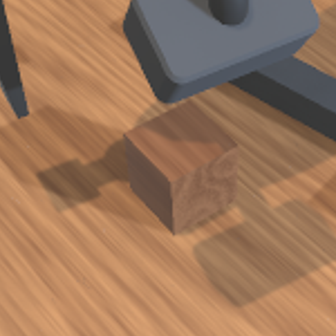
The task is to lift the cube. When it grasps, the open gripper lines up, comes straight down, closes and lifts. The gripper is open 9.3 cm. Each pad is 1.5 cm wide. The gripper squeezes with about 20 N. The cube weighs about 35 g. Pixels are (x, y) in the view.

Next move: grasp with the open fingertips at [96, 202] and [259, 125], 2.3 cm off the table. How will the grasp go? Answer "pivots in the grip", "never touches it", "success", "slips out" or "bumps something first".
success
